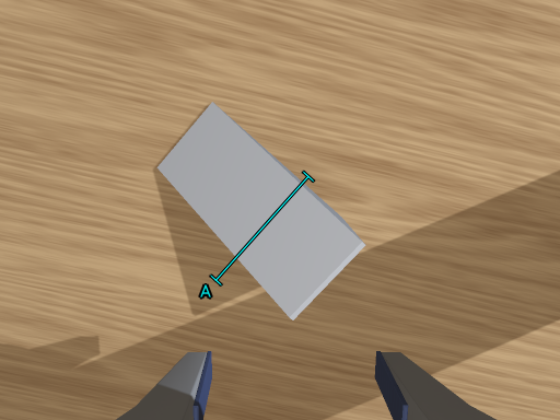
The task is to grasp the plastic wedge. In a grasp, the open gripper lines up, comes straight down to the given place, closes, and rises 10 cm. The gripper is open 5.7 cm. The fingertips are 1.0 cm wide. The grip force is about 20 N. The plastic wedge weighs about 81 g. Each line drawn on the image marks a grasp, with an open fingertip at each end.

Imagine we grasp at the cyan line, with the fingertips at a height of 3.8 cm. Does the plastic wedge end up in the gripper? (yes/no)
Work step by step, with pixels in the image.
Open fingertips: (216, 280) and (308, 176)
Way in: clear.
Between the pads: nothing. They close 0.4 cm short of it.
Answer: no
